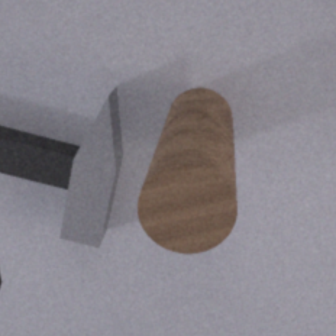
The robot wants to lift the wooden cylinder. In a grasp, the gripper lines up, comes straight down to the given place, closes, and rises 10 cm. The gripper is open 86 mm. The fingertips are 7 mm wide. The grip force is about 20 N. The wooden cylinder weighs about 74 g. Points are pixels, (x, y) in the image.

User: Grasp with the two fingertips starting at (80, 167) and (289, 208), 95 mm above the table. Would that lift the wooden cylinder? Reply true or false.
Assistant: true
